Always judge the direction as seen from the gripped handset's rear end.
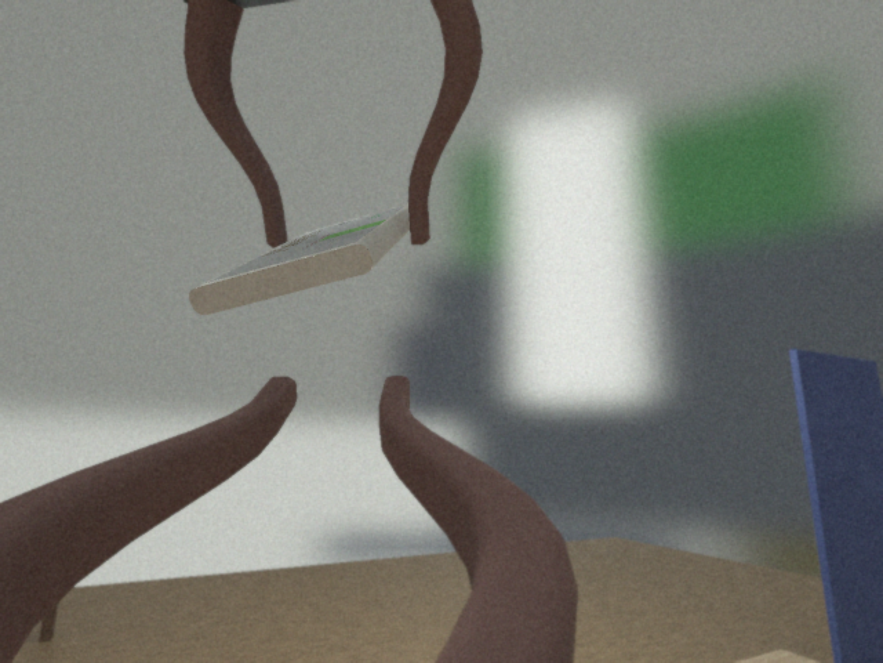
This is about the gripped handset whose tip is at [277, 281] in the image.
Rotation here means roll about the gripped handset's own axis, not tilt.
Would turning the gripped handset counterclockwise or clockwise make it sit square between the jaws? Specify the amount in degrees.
counterclockwise, 12°

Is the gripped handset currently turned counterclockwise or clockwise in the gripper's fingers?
clockwise
